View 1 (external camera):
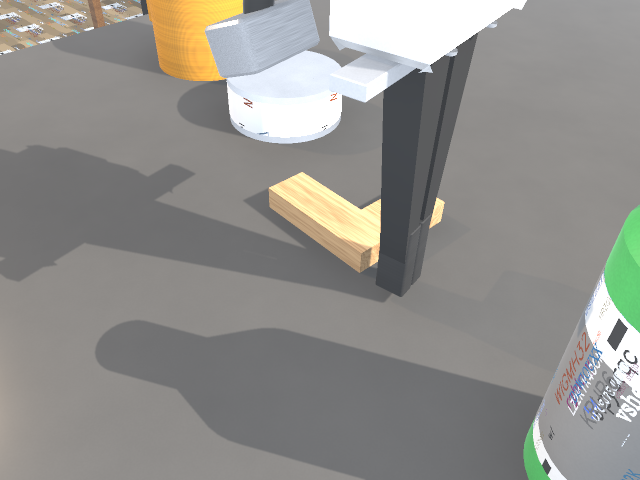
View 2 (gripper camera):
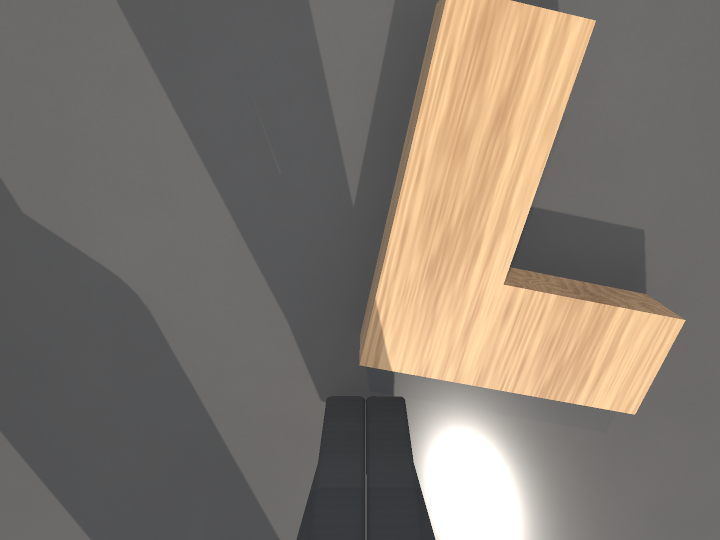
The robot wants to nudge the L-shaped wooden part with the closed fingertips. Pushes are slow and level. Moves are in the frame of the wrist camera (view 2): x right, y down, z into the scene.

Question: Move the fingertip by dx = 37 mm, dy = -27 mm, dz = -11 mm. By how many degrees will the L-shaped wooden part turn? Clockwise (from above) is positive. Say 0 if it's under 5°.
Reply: -15

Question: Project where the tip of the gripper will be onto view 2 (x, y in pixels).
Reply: (517, 324)

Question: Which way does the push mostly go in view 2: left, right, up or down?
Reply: right

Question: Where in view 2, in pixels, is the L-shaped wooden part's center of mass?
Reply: (493, 258)
